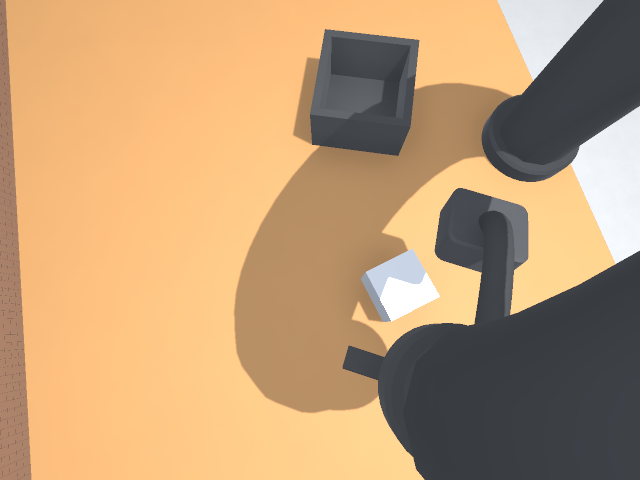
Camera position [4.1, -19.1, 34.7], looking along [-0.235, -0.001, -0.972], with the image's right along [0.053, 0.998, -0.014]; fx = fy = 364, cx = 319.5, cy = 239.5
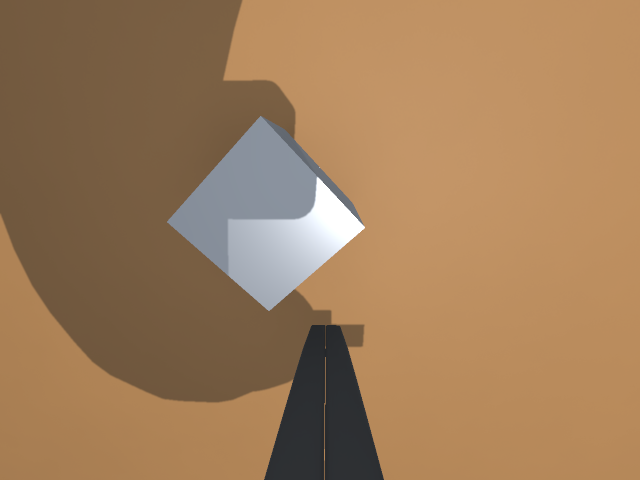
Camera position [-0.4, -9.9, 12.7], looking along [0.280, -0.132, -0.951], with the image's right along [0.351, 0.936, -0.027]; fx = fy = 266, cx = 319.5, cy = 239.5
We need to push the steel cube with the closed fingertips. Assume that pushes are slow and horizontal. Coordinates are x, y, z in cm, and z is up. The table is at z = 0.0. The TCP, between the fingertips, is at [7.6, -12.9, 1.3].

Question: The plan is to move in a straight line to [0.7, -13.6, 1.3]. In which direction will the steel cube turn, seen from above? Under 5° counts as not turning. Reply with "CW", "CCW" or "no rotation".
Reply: CW

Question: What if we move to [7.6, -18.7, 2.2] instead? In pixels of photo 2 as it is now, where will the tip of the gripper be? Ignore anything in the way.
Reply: [217, 376]

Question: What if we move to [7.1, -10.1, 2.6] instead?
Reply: [381, 325]

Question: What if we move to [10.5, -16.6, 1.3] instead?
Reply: [281, 392]
